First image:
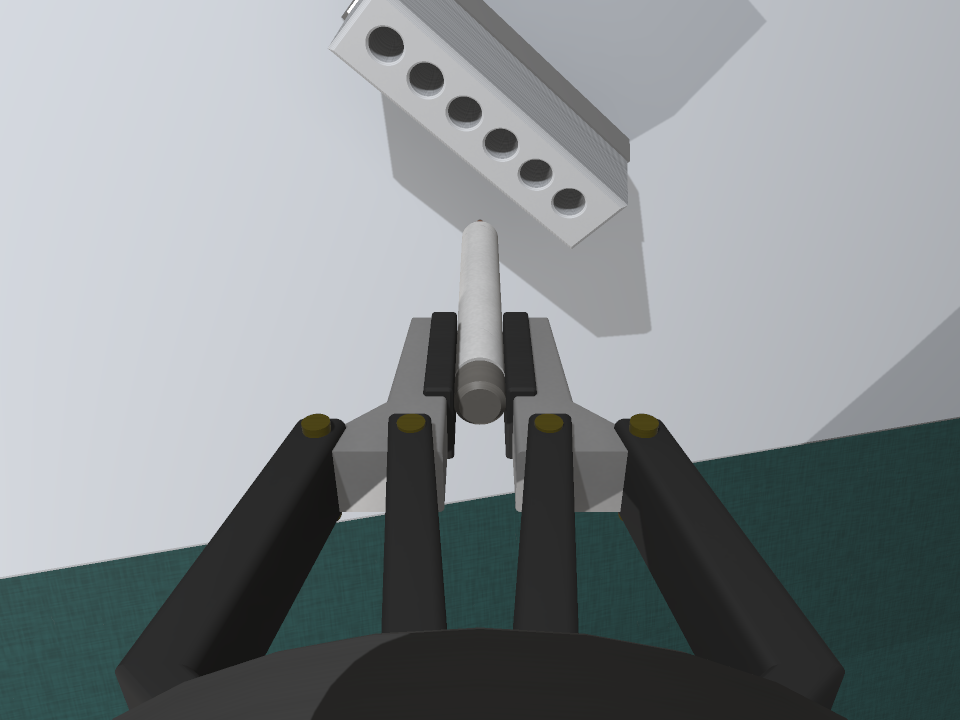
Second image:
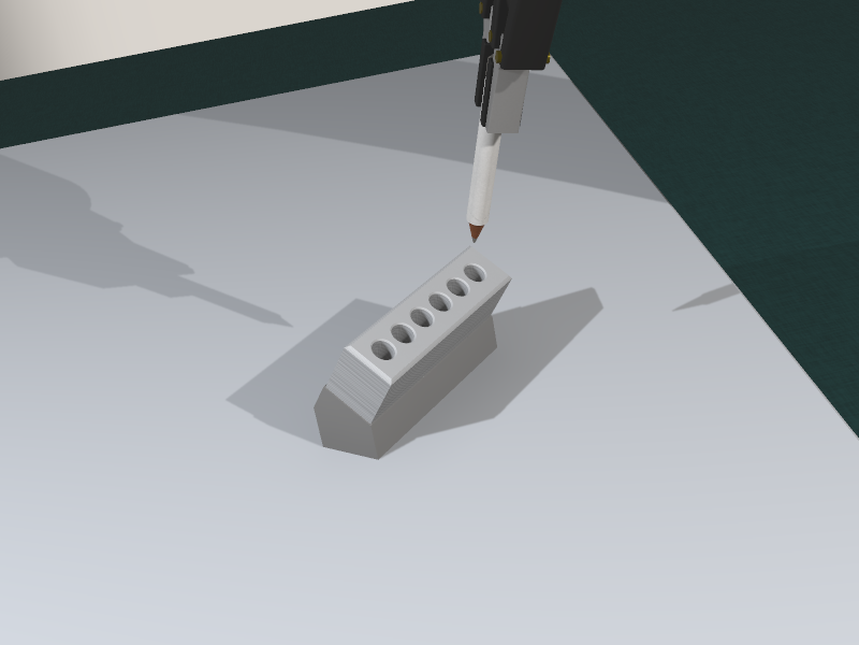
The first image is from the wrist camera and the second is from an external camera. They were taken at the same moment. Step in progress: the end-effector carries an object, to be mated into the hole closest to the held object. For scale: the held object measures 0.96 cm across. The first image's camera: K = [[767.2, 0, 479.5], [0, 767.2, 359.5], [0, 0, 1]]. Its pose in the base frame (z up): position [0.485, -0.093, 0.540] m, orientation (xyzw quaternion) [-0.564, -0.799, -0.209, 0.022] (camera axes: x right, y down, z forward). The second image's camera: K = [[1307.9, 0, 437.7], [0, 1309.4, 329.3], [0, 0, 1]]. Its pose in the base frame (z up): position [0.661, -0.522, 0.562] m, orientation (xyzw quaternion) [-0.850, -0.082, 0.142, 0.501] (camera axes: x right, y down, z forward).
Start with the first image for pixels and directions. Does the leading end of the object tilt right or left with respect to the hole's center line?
left
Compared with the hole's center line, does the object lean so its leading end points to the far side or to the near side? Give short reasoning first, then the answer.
Leading end at (480, 220)
50 mm back along its center line: (480, 302)
If it were straight, that would be at (453, 344)
The difference has a component of 40.9 px to the near side
At about 3.14 px/mm, that's 40.9 / 3.14 = 13.0 mm
Its rear end leans asin(13.0 / 50) = 15° that way, so its leading end points to the far side
Final answer: far side
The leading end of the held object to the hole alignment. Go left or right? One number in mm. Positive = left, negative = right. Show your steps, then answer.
Leading end at (480, 220), hole at (501, 145)
Gap along the axis ≈ 41.4 mm
Pushed straight in, it lands at (496, 144)
Its miss has a component of 5.2 px left
Scale that way ≈ 3.14 px/mm
Offset = 5.2 / 3.14 = 1.7 mm
Final answer: -1.7
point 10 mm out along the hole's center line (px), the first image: (497, 161)
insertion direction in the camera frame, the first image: [0.12, -0.71, 0.69]
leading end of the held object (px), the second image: (474, 242)
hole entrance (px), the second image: (440, 301)
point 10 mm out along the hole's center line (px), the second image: (448, 287)
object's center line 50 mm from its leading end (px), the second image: (487, 146)
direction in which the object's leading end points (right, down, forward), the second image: [-0.09, 0.74, 0.66]
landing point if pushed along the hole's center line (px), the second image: (440, 304)
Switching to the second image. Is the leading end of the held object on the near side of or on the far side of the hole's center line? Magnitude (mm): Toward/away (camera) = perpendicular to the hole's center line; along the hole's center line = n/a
near side, 1.5 mm
